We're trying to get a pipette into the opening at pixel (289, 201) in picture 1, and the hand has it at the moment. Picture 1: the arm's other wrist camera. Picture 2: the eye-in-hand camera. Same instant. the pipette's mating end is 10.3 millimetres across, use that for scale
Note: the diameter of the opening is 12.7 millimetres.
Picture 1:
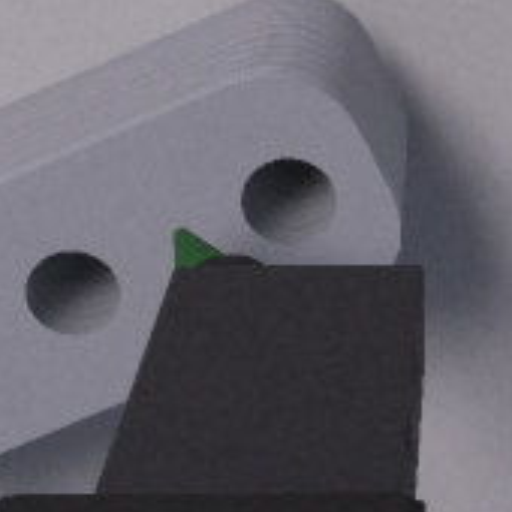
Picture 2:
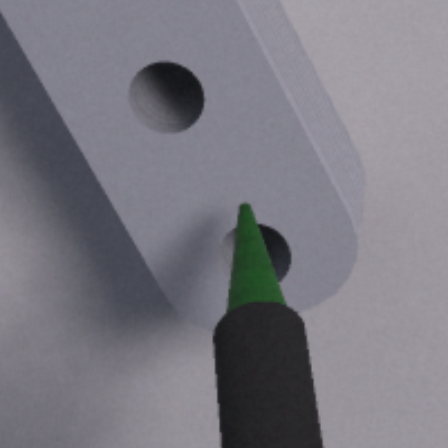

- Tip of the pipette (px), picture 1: [181, 235]
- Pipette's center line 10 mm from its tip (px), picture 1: [194, 258]
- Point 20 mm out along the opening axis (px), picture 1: [274, 276]
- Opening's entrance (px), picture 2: [254, 257]
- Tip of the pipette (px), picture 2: [245, 207]
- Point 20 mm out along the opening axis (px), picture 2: [239, 306]
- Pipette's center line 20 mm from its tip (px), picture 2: [254, 288]
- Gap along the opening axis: 9.5 mm
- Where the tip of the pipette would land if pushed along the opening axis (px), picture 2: [252, 187]
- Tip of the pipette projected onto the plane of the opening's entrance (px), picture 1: [191, 201]
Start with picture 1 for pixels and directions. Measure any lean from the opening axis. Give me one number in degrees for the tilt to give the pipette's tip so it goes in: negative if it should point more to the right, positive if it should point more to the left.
-14°
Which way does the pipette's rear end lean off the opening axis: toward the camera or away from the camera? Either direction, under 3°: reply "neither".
Toward
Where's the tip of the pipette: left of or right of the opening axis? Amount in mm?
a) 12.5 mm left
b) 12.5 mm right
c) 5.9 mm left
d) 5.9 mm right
a
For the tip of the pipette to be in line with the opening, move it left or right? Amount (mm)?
12.5 mm right
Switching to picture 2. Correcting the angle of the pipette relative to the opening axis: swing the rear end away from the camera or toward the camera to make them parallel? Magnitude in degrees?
14° toward
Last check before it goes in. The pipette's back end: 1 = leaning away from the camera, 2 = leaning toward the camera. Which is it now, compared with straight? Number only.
1
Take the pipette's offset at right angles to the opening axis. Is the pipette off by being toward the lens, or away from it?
Toward the lens, 12.1 mm.
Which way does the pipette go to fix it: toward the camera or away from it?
Away from the camera, 12.1 mm.
